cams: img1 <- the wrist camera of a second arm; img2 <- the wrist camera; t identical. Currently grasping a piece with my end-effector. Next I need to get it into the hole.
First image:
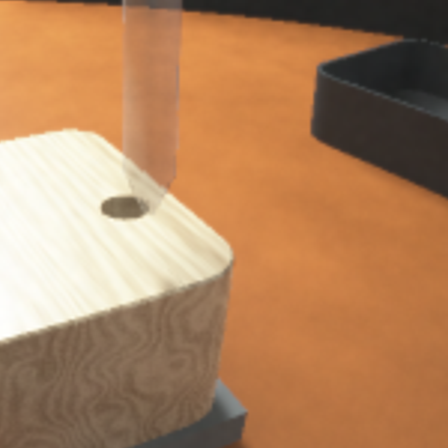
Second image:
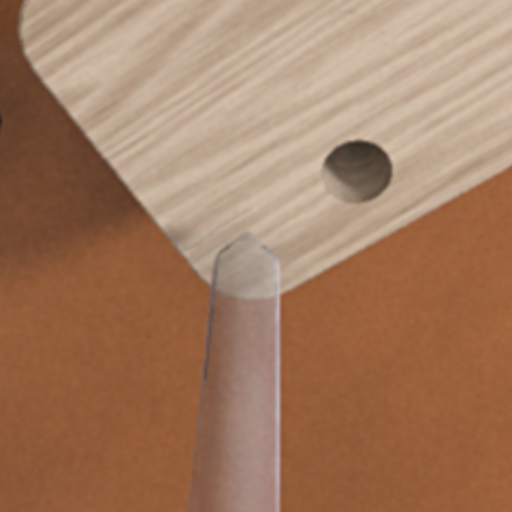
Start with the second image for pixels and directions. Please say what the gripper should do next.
Tilt the piece's back end 3 deg to the right, pivoting on its tip. Move the piece 19 mm to the right and 4 mm toward the viewer. Then guide it straight in.
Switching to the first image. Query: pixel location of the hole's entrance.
(124, 207)
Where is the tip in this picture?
(148, 212)
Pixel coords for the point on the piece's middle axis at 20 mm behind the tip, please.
(151, 124)
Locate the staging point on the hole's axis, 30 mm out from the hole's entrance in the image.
(125, 87)
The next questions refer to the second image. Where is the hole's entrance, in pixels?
(357, 172)
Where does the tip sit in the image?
(247, 238)
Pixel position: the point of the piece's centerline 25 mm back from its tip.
(243, 329)
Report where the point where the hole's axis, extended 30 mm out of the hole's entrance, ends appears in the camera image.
(380, 268)
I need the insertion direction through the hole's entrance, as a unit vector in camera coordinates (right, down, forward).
[0.00, -0.41, 0.91]
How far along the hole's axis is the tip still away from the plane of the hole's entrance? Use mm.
10 mm
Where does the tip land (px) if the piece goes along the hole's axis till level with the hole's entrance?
(246, 209)
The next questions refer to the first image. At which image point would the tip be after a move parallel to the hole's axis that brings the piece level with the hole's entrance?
(147, 251)
